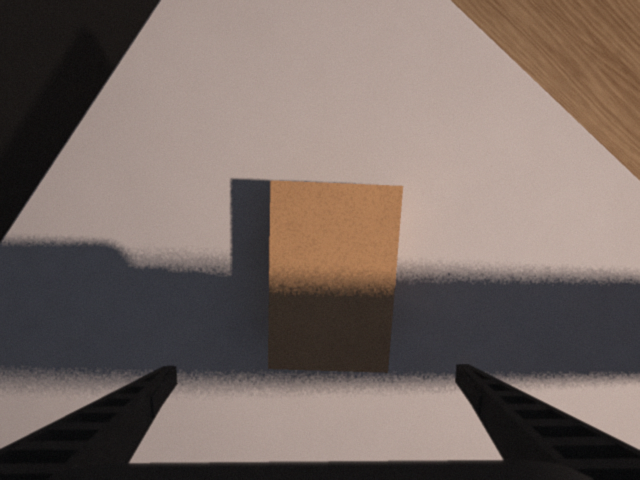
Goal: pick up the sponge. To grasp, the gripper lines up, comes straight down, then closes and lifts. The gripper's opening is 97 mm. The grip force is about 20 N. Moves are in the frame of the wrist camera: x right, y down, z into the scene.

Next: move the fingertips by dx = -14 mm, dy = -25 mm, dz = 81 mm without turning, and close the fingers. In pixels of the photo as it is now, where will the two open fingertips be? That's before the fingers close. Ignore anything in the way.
(212, 276) and (375, 276)

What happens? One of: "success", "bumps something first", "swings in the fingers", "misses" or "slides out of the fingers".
bumps something first

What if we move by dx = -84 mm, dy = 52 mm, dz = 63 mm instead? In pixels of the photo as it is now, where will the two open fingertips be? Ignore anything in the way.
(72, 422) and (252, 421)

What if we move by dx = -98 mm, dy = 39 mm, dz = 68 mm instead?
(52, 395) and (228, 394)
